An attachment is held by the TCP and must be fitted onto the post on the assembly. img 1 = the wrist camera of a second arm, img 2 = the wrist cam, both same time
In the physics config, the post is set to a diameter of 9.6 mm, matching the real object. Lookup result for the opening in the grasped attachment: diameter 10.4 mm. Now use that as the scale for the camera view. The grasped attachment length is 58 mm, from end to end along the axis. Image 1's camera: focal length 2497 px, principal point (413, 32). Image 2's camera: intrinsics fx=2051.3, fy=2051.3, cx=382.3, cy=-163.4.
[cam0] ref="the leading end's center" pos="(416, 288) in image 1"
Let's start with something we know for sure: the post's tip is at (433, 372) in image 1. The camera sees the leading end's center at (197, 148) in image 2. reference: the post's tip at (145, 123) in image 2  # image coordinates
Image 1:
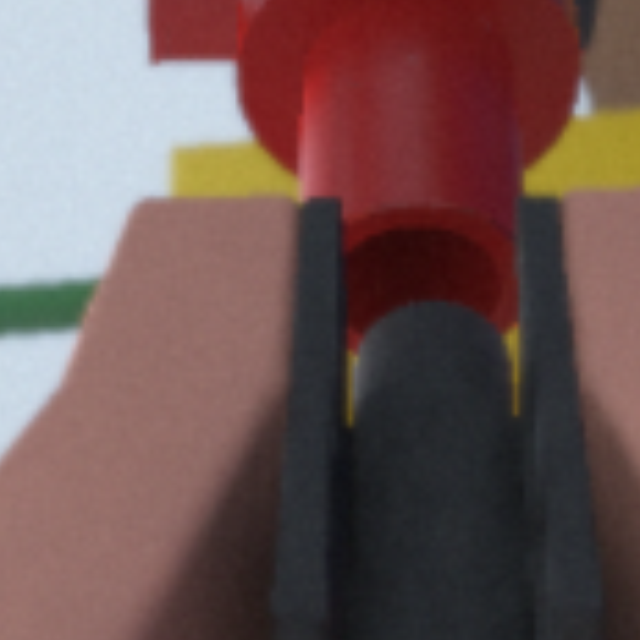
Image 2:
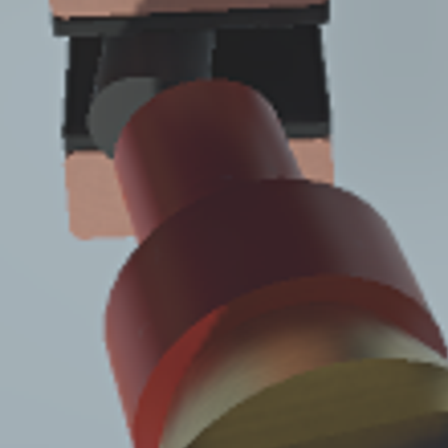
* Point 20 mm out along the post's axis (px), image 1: (430, 230)
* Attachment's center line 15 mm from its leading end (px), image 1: (410, 129)
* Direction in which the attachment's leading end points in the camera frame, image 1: [0.02, 0.62, -0.79]
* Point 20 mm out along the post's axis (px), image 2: (117, 280)
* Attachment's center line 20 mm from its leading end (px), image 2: (256, 303)
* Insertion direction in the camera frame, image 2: [0.00, -0.47, 0.88]
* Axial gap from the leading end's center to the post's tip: 2 mm
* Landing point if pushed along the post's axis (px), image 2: (199, 132)
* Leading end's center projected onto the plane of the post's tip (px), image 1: (416, 305)

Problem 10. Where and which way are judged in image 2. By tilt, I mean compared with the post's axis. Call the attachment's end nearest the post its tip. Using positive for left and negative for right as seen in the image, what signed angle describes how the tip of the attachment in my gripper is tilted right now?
17°

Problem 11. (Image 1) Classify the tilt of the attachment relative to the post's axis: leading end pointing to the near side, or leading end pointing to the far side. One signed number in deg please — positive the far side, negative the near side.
17

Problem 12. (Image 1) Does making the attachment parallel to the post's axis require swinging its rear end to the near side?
No
